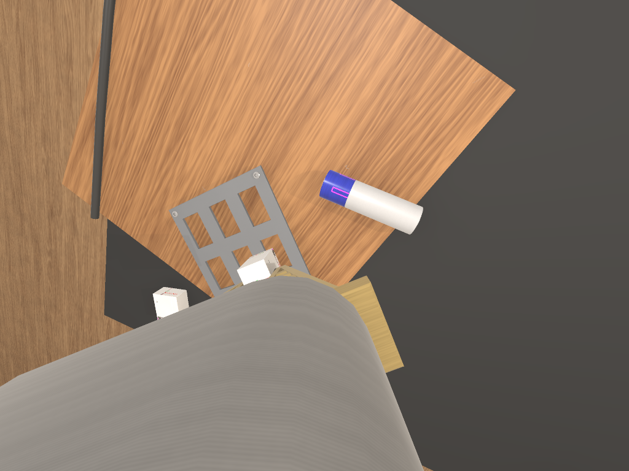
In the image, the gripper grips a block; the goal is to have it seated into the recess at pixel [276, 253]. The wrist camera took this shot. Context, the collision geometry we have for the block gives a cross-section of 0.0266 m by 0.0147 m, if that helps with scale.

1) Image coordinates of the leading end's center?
(270, 272)
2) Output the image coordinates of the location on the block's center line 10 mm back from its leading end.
(267, 277)
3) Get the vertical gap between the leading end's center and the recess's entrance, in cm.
5.85
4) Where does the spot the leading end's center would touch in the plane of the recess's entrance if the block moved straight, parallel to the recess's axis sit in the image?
(298, 242)
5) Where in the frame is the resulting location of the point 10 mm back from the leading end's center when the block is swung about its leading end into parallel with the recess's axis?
(263, 279)
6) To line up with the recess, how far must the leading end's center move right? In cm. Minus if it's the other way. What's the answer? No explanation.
-1.98
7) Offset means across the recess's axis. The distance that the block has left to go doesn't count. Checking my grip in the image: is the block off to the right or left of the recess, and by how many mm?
Right, 19.8 mm
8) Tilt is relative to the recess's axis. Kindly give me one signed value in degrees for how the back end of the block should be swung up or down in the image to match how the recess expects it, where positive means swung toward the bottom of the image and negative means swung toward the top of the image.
+9.2°
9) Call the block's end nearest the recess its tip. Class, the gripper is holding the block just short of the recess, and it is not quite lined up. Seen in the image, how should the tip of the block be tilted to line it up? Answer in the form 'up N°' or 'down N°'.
up 9.2°
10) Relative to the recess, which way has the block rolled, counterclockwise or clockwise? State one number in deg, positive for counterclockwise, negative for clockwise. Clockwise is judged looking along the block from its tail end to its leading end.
-0.5
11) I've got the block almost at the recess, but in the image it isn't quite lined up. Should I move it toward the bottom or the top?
bottom
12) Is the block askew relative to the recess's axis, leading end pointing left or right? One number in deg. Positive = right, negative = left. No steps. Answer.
-13.8
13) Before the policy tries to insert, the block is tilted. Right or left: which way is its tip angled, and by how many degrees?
Left, 13.8 degrees
